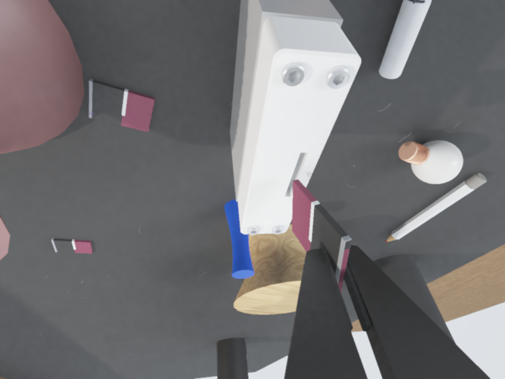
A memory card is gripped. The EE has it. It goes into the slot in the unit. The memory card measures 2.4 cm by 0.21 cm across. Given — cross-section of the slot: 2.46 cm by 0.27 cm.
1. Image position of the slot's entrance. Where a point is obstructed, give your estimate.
(295, 176)

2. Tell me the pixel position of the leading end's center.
(294, 206)

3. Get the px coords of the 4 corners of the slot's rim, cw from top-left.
(300, 152), (308, 152), (291, 196), (284, 196)

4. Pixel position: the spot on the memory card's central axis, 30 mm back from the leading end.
(339, 264)

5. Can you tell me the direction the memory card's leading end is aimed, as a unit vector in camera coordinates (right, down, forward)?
[-0.32, -0.53, 0.78]

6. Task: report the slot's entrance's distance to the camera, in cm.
10.4 cm

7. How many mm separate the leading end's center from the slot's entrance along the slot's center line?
7 mm

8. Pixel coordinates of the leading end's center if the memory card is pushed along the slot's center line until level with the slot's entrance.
(291, 191)

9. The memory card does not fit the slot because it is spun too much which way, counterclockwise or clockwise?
counterclockwise

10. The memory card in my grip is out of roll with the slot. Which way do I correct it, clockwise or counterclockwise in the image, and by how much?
Clockwise, by 7.4°.

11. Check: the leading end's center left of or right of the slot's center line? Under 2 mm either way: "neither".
Left

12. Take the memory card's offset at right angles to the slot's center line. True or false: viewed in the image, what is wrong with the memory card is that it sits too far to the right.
False

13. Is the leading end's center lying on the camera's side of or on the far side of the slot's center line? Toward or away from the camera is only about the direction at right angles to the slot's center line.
Far side

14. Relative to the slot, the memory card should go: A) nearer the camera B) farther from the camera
A

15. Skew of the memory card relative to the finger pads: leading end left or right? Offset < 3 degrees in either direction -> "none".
Left

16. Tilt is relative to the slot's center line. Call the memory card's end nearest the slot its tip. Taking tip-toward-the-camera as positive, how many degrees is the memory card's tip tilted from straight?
-14.0 degrees

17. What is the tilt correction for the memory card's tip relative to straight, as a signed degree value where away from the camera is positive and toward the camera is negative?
-14.0°

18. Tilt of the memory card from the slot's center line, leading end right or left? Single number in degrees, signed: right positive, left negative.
-17.0

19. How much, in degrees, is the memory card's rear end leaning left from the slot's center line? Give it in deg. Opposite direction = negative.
-17.0
